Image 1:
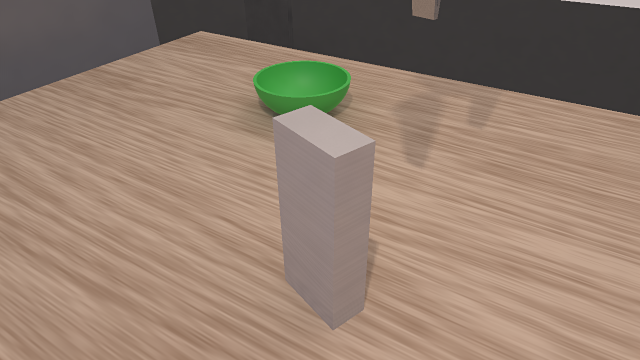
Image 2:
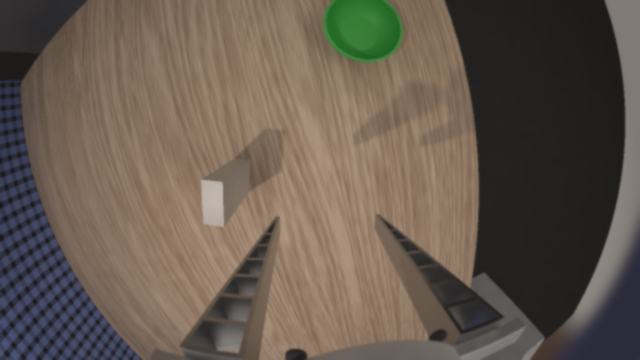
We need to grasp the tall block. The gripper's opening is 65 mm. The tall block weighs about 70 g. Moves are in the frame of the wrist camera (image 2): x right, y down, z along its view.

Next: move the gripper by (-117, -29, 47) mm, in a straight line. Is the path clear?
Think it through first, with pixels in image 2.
Path of the gripper's tip: (328, 223) to (202, 180)
Height above the table: 129 mm to 69 mm
After 70 mm, a finger hits the tall block at (210, 190).
Answer: No
